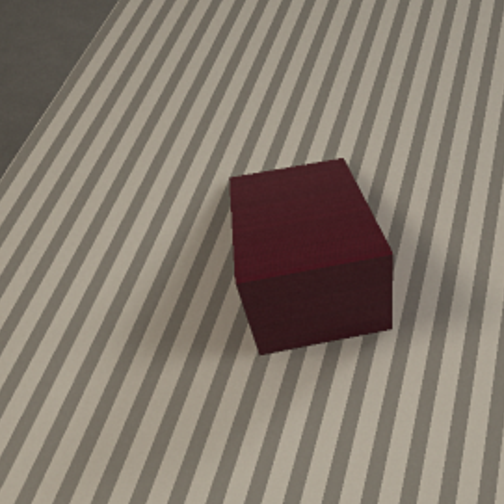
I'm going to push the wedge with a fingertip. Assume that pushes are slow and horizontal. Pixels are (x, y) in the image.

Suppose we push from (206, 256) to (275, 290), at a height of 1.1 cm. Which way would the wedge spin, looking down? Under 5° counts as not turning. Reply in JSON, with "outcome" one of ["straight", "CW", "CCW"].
{"outcome": "CCW"}
